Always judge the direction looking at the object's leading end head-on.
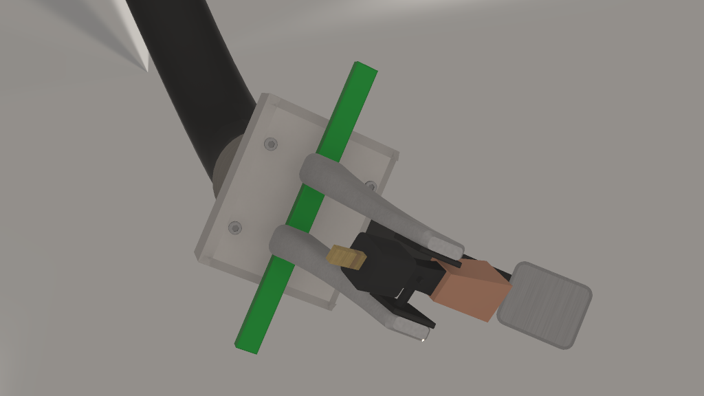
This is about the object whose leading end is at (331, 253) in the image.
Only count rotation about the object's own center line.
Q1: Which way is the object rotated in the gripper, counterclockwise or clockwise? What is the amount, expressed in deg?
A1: 16° clockwise
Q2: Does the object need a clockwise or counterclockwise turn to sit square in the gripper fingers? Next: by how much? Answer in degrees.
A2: 16° counterclockwise
